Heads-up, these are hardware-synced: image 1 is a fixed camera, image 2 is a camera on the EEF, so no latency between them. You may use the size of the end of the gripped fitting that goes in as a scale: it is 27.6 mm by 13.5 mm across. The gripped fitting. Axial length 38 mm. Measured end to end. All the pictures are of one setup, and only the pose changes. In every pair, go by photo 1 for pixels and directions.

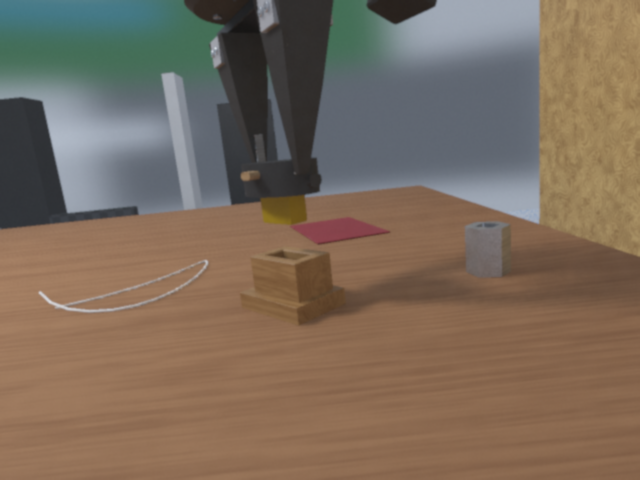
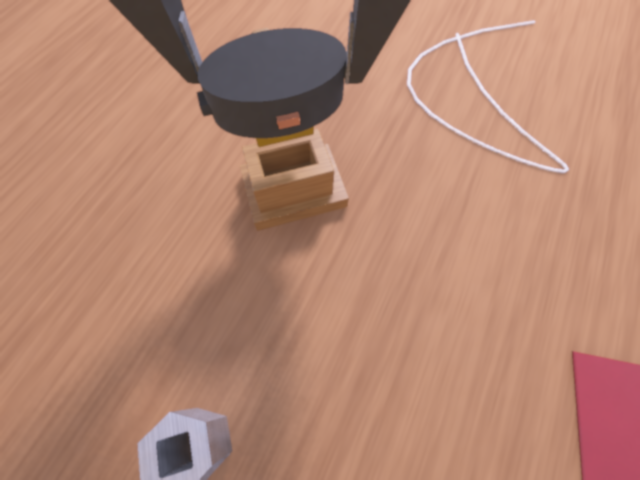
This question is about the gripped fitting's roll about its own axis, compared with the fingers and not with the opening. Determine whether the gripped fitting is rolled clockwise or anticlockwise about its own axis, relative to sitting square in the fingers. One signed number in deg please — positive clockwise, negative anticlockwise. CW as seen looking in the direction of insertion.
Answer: -17

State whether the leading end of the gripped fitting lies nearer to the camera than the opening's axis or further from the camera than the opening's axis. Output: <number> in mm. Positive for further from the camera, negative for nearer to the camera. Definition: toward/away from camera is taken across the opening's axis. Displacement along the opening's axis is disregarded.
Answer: -0.3

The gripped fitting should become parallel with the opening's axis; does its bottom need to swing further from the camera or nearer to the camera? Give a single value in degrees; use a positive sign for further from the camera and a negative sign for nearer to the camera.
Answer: 0

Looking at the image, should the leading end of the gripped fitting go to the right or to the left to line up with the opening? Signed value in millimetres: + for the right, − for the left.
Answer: 0.1
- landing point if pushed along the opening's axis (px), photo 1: [289, 254]
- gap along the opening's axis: 21.3 mm

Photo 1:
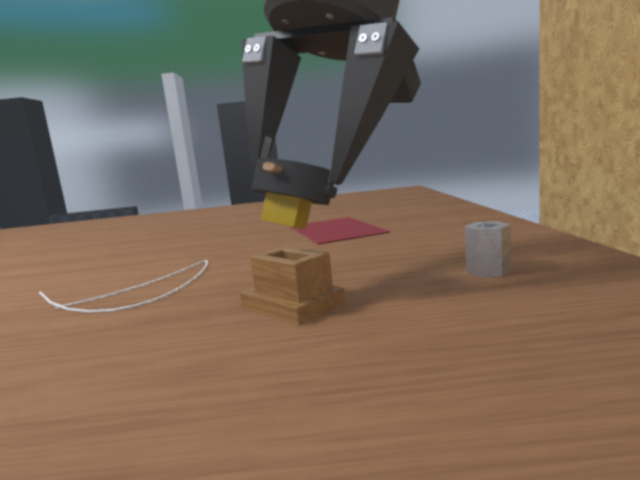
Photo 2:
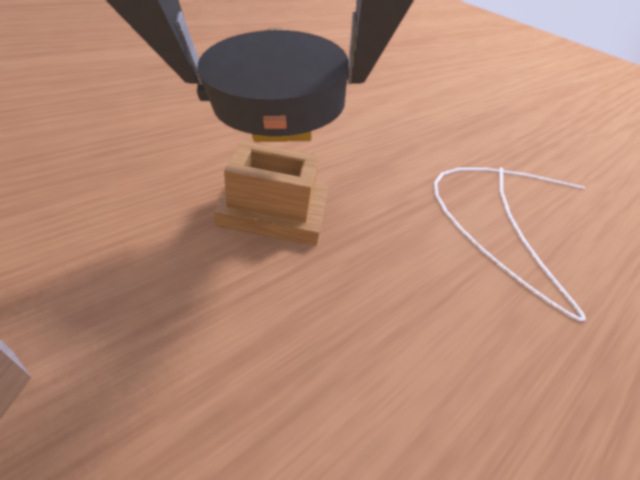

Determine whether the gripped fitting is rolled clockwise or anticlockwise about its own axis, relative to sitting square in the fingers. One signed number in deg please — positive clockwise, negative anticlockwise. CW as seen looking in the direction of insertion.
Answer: -1

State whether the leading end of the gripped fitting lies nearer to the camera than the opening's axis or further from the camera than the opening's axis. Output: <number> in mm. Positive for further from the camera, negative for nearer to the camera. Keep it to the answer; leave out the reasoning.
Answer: 3.2

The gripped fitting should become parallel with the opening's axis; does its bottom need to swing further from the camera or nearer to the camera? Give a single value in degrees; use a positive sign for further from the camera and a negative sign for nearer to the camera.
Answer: 10

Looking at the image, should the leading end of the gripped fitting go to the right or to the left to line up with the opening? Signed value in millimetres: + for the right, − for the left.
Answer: 1.7
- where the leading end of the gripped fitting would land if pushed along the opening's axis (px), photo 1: [286, 253]
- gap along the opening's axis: 19.1 mm

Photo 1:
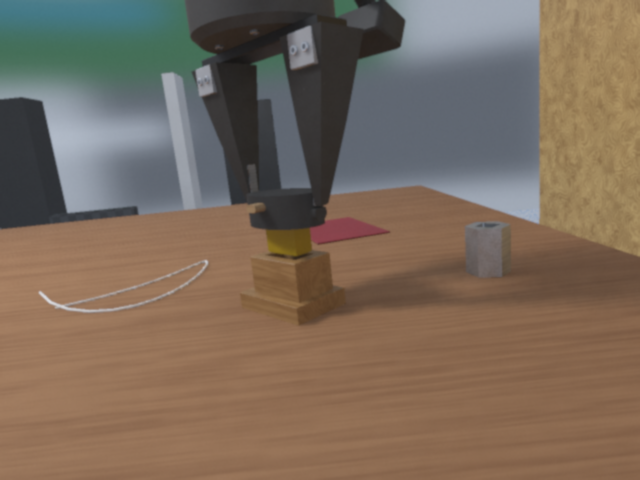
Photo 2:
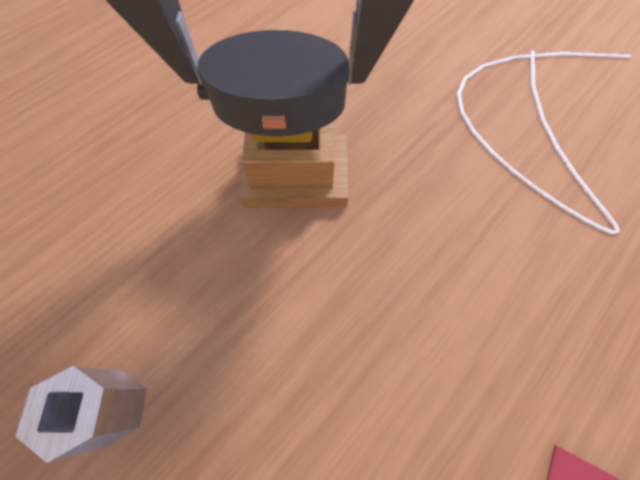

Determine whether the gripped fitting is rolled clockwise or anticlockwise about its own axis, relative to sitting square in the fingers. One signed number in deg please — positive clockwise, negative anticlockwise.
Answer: 0

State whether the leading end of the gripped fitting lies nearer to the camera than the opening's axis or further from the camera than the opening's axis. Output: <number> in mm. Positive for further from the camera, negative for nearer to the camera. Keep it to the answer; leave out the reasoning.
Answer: -2.9

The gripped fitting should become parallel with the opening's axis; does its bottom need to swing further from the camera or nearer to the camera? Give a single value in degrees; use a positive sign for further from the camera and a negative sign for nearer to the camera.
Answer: 0

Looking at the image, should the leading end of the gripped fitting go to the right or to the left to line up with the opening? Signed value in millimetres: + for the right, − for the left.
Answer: -0.8
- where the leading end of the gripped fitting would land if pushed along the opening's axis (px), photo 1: [290, 255]
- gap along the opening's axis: 2.4 mm

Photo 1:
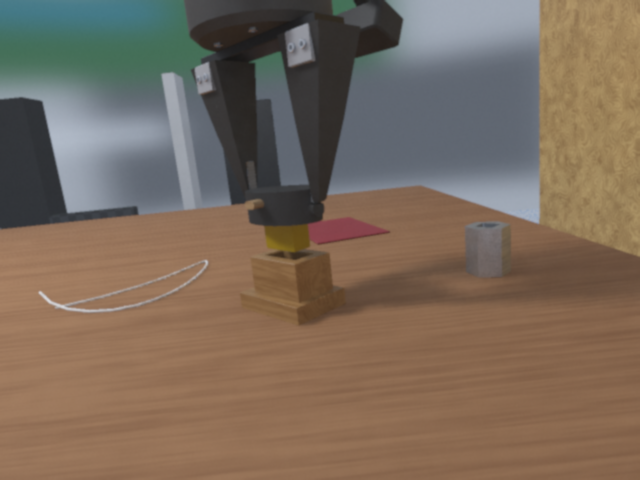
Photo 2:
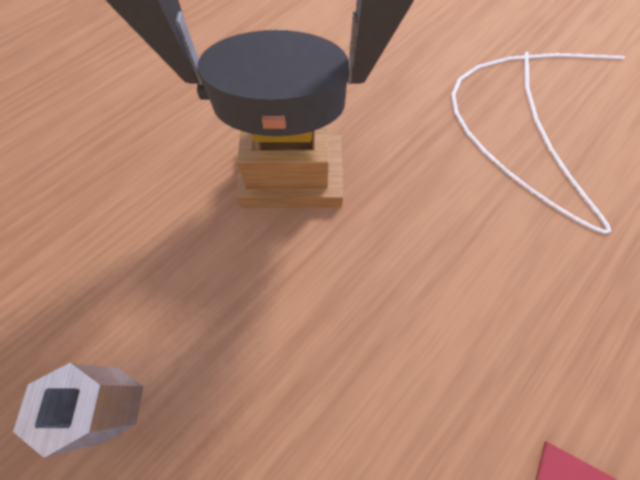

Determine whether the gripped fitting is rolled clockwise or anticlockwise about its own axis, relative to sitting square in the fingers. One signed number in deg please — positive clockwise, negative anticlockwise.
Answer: 0

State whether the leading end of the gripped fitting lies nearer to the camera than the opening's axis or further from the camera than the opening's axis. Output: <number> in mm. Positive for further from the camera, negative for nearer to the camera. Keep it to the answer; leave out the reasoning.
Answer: 0.0

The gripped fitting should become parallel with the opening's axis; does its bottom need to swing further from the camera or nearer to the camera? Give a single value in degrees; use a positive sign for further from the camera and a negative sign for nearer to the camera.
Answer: 0

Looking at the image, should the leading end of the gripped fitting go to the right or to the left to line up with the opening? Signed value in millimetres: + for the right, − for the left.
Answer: 0.0
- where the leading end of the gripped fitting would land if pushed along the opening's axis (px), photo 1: [289, 254]
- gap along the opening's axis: 4.3 mm

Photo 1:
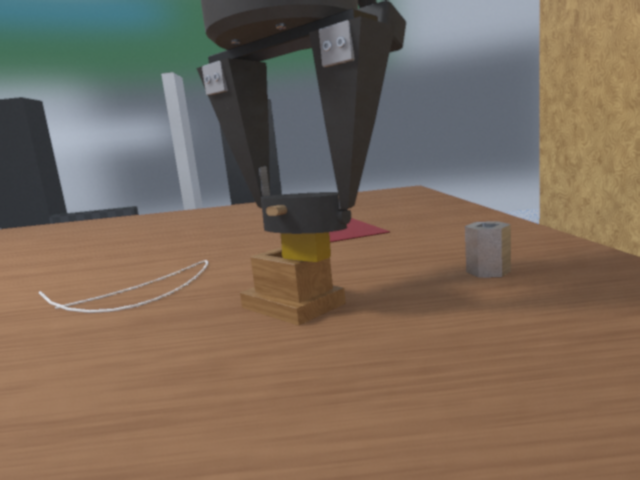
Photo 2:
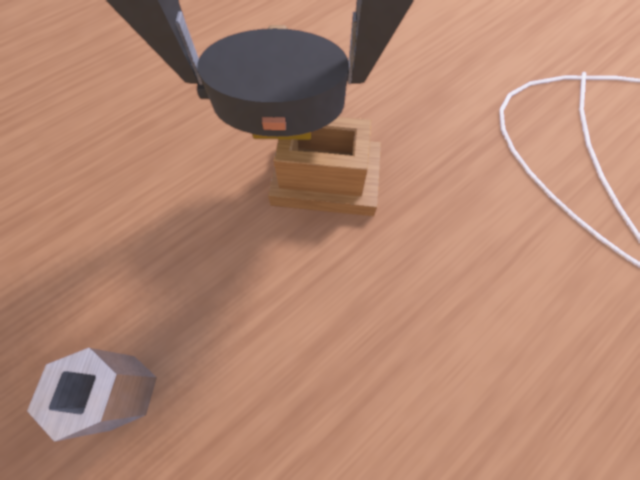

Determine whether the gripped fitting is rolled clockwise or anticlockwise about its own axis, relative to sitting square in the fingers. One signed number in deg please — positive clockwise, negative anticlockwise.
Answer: 0

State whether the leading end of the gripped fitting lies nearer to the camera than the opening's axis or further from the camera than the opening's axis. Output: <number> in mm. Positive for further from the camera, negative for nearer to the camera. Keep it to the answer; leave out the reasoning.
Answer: -18.0

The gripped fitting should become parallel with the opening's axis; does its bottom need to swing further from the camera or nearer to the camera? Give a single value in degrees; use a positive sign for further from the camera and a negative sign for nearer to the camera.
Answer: 2

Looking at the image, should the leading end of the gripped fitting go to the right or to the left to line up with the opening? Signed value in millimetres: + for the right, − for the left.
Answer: -10.6
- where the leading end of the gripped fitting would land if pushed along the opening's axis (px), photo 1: [306, 259]
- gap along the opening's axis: 0.6 mm

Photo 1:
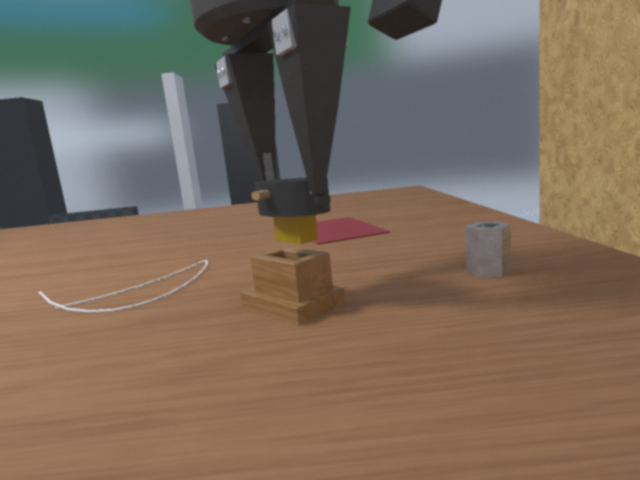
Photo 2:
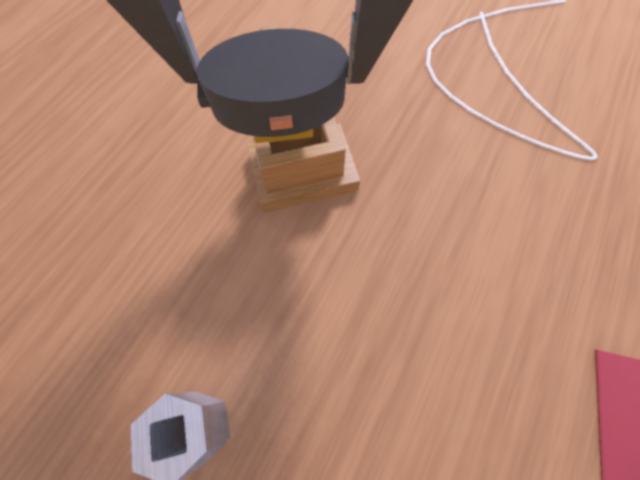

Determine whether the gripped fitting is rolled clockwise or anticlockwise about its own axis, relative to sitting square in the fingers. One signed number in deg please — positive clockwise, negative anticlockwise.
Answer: -8

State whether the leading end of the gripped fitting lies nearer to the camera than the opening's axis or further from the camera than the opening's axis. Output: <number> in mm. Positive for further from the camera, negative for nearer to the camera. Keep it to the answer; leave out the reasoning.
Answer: -3.5

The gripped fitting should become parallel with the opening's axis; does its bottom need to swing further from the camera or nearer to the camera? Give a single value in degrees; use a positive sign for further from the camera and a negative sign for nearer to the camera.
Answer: 1

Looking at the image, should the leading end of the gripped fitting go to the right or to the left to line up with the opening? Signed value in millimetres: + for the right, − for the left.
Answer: -5.9
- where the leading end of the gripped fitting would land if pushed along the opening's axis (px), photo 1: [298, 254]
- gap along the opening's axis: 9.2 mm
